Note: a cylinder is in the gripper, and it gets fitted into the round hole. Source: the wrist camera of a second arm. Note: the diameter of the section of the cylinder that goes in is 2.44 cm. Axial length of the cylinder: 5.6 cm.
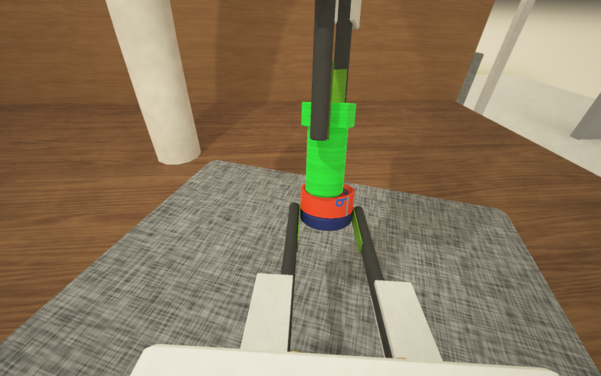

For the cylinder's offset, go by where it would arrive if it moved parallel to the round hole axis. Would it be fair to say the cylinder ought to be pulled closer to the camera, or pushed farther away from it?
pushed
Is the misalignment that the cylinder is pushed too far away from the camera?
No
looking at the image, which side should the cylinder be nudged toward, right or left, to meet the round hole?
right
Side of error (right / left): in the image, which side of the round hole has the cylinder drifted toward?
Left
